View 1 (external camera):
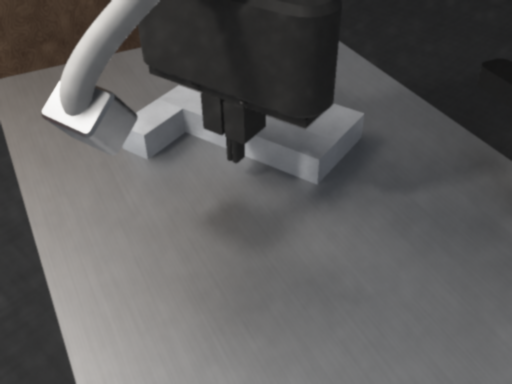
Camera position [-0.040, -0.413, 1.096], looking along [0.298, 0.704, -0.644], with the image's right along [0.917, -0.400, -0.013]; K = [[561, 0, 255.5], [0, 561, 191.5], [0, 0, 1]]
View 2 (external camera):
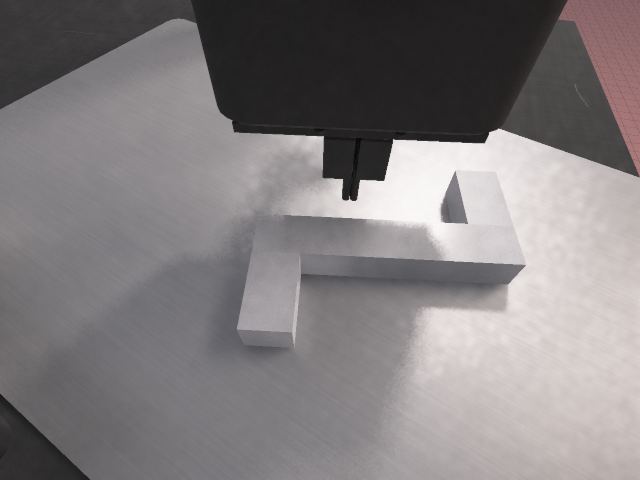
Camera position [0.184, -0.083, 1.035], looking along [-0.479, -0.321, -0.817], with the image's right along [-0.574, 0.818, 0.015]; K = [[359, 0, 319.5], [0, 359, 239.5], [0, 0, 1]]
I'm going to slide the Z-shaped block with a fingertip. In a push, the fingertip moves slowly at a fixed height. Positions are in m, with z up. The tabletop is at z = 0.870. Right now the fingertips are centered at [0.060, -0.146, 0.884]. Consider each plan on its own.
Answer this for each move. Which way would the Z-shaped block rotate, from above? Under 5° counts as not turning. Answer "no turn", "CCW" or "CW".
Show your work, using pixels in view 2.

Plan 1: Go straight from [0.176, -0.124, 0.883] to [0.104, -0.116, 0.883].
Center of mass: [383, 249]
Path: [238, 399] to [353, 279]
The line of the push goes through the center of mass.
That leaves almost no lever to turn it.
Answer: no turn

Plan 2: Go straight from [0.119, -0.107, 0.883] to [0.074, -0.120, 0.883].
Center of mass: [383, 249]
Path: [351, 312] to [377, 235]
Looking along the push, its line passes 0.005 m left of the center of mass.
Pushing on the left turns it clockwise.
Answer: CW

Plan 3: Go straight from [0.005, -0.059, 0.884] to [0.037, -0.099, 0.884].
Center of mass: [383, 249]
Path: [534, 204] to [443, 206]
Looking along the push, its line passes 0.024 m right of the center of mass.
Pushing on the right turns it counterclockwise.
Answer: CCW

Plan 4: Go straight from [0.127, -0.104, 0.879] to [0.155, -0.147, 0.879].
Center of mass: [383, 249]
Path: [348, 333] to [234, 327]
Looking along the push, its line passes 0.046 m left of the center of mass.
Pushing on the left turns it clockwise.
Answer: CW

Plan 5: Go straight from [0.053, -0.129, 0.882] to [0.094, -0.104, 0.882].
Center of mass: [383, 249]
Path: [381, 203] to [386, 277]
The line of the push goes through the center of mass.
That leaves almost no lever to turn it.
Answer: no turn
